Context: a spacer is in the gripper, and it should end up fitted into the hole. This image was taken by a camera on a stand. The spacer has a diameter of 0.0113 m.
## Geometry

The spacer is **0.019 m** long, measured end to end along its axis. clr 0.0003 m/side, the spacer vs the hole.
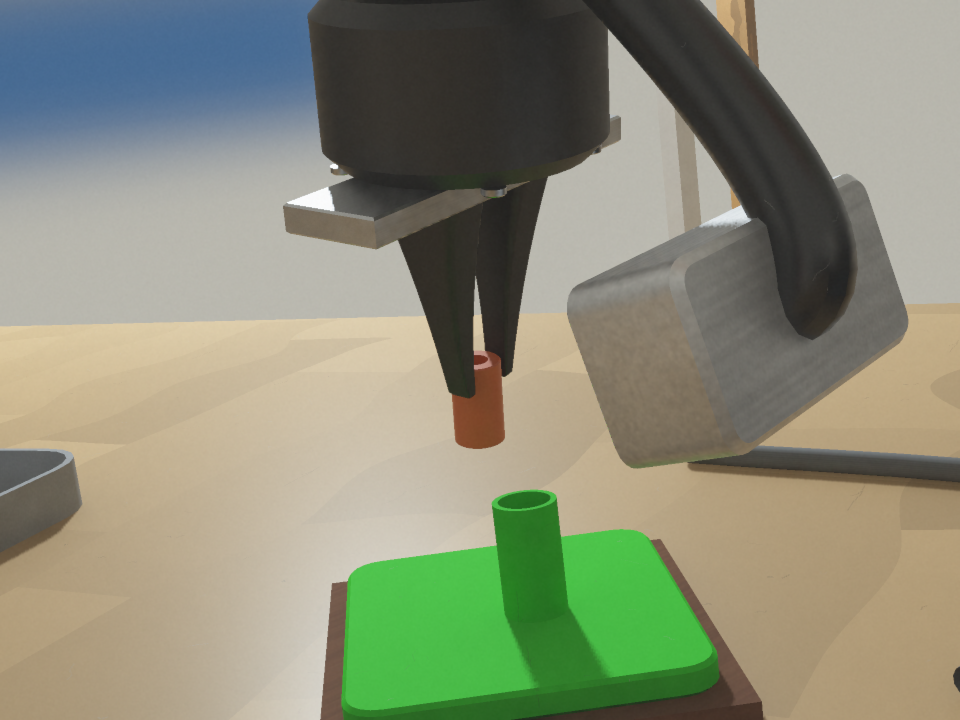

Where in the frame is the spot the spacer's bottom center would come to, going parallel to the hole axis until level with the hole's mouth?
(487, 496)

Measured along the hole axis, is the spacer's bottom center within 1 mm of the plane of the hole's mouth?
No

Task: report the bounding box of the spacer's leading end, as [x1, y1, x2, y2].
[455, 426, 505, 448]

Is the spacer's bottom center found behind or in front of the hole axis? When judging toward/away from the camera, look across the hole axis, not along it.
Behind

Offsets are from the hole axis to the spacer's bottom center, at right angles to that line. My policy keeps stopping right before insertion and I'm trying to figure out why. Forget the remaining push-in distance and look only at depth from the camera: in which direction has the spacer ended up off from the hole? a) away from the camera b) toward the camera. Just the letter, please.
a

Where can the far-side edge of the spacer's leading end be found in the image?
(479, 426)

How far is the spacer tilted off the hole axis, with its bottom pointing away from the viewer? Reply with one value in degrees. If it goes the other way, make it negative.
11.0

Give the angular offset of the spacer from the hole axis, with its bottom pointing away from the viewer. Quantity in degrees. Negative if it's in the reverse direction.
11.0

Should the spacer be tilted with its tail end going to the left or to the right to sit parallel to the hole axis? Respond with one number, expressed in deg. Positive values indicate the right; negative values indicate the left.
-2.9

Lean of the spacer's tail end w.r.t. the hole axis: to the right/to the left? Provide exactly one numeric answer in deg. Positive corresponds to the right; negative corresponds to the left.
2.9

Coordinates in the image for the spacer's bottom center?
(480, 437)

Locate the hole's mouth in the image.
(524, 500)
